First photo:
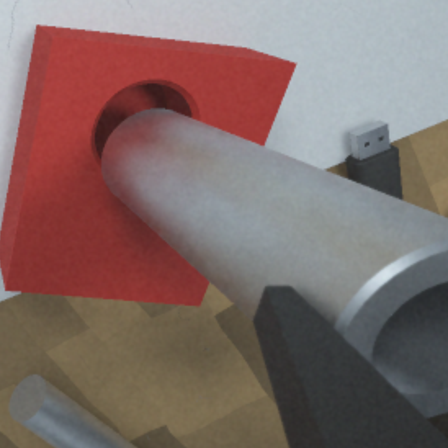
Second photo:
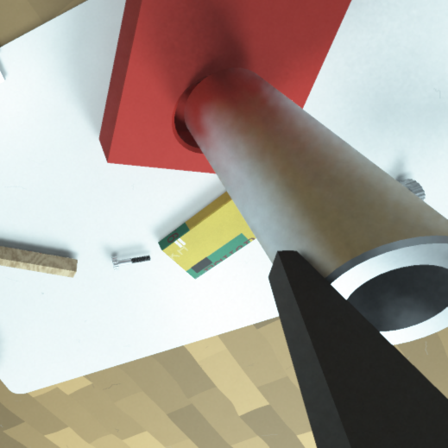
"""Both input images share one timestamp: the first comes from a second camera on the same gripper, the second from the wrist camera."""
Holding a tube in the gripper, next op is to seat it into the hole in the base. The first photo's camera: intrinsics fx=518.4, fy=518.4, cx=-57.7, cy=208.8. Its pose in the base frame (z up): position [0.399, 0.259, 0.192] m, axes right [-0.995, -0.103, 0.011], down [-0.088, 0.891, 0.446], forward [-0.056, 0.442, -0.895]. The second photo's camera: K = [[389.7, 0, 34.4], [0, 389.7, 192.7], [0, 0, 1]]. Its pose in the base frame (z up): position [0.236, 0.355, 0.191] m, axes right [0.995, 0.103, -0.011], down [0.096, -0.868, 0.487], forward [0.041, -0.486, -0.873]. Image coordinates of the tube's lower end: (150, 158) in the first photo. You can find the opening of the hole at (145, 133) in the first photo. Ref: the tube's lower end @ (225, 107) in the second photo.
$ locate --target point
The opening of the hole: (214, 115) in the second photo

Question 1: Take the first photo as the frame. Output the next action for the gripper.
Tilt the tube's tail end 3° left and 5° toward the bottom of the picture, pivoting on its tip. Shift the tube 6.0 mm toward the top of the picture. Then guide it straight in.
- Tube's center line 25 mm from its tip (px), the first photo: (186, 180)
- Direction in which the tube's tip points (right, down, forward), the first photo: [-0.05, -0.36, 0.93]
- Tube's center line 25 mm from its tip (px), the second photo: (248, 133)
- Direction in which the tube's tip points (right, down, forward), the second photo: [0.05, -0.57, 0.82]
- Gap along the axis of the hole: 8.1 mm
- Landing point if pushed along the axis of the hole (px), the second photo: (217, 102)
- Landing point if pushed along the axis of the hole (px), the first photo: (141, 150)
